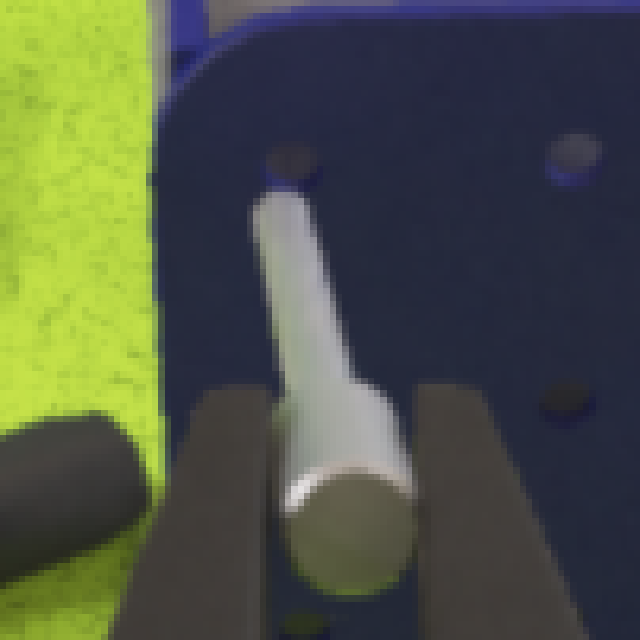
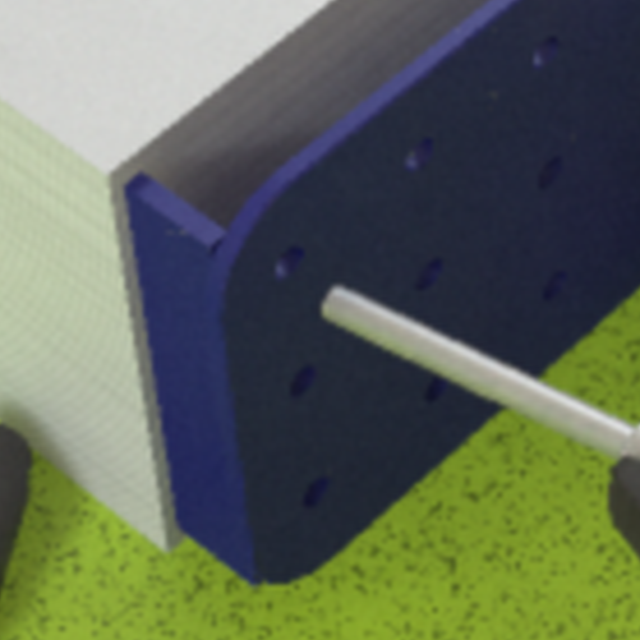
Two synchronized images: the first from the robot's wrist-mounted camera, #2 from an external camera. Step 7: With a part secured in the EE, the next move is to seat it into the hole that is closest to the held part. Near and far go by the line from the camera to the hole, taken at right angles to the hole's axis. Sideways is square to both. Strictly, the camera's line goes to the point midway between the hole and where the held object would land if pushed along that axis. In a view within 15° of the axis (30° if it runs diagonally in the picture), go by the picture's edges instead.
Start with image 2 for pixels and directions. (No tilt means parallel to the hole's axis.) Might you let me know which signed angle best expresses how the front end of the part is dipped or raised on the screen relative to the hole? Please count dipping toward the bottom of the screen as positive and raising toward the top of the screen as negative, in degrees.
+7.8°
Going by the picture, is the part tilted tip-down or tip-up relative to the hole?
tip-down
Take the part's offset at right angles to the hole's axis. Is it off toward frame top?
No
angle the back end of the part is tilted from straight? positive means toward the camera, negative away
+8.1°
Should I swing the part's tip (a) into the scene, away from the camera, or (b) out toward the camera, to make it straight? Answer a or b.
b
